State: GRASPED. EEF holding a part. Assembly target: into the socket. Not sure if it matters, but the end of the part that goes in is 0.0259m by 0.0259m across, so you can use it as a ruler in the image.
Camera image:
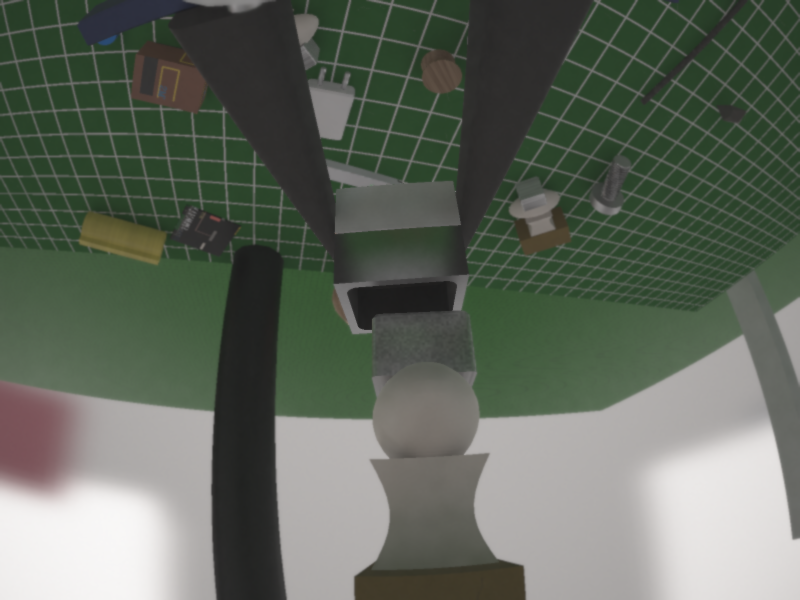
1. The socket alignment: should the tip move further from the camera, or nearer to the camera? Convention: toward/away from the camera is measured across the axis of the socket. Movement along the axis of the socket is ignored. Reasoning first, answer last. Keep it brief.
Tip at (420, 333), socket at (403, 308)
Gap along the axis ≈ 7.4 mm
Pushed straight in, it lands at (418, 310)
Its miss has a component of 3.4 px further from the camera
Scale that way ≈ 1.43 px/mm
Offset = 3.4 / 1.43 = 2.4 mm
=> Nearer

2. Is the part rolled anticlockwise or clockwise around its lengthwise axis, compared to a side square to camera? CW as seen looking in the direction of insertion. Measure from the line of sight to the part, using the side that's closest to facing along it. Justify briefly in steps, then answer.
Across its tip, its midline runs from (377, 335) to (462, 331)
Square to the camera, that would run from (377, 336) to (462, 330)
So it's rolled about 2° clockwise
=> Clockwise

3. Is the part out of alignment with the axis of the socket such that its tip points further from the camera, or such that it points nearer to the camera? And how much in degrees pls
Further, 6°

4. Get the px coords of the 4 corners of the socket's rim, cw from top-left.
(345, 288), (458, 280), (450, 324), (359, 330)

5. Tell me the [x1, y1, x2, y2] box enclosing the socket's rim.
[345, 280, 458, 330]

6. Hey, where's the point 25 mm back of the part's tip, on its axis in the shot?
(425, 417)

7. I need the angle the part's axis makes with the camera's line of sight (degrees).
63°

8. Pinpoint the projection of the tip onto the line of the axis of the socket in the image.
(405, 331)
